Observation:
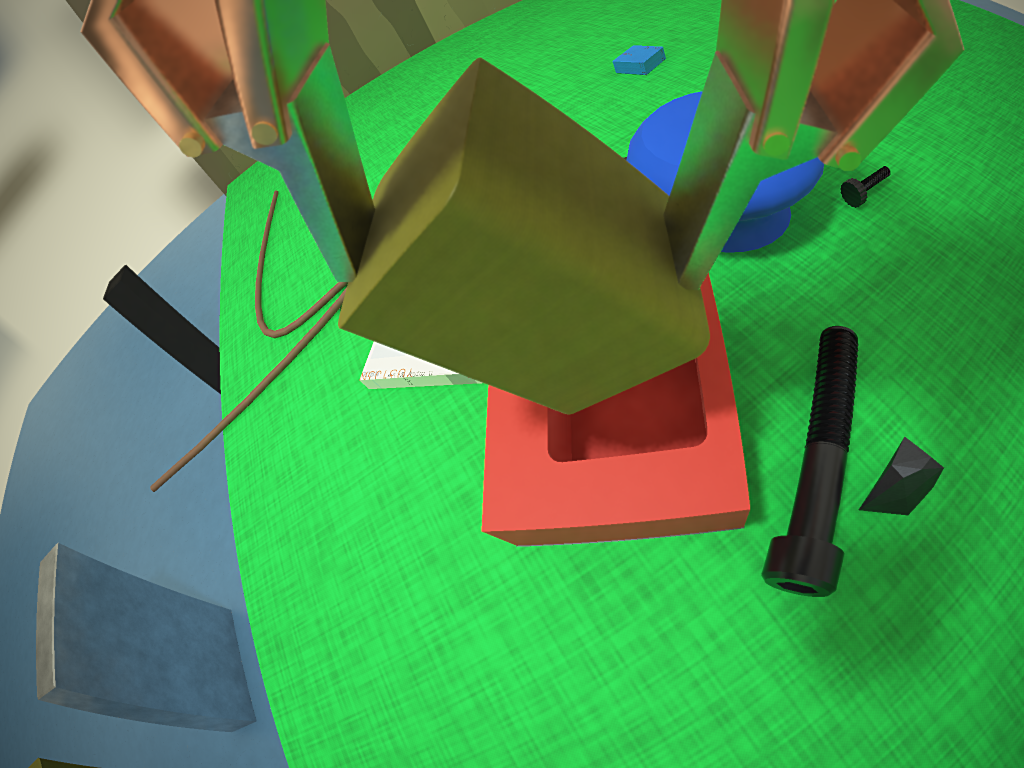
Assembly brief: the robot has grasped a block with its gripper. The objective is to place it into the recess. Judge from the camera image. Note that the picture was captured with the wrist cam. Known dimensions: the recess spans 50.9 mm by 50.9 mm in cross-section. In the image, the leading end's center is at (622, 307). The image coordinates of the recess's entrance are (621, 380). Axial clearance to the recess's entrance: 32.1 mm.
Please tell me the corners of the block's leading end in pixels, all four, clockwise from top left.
(559, 279), (679, 197), (713, 350), (561, 419)
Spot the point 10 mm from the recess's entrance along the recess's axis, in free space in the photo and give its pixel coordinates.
(615, 366)
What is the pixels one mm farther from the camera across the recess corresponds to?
2.7
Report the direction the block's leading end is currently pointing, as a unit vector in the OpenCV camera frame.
[0.79, 0.31, 0.53]
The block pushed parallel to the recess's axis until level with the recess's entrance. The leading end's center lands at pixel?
(640, 361)
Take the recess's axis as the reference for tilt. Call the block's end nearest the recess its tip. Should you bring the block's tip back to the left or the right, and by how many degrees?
The left, 30°
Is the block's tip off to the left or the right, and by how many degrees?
The right, 30°
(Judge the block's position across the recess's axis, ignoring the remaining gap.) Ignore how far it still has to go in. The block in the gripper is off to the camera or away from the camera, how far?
Away from the camera, 4.3 mm.
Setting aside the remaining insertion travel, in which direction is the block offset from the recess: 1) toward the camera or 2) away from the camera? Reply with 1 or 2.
2
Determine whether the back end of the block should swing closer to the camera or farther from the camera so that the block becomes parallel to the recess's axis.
Closer
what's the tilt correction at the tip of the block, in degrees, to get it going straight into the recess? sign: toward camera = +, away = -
-9°
